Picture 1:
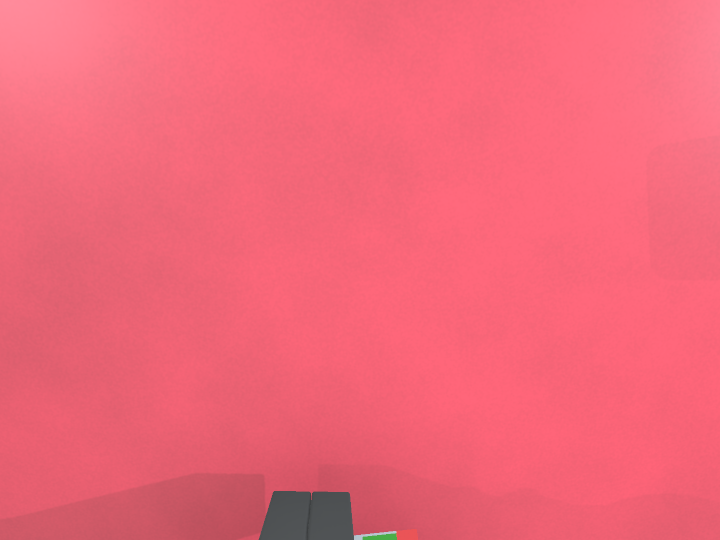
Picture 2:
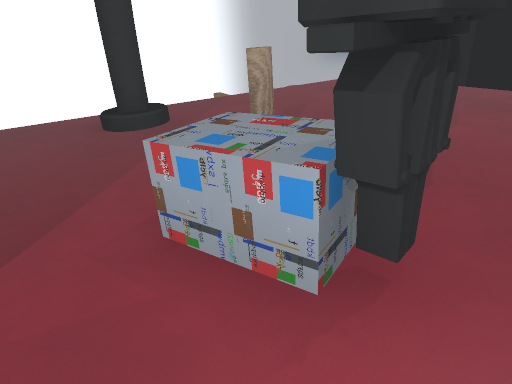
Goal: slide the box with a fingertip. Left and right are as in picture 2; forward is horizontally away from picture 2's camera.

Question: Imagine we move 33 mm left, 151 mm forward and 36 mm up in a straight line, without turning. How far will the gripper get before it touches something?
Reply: About 6 mm
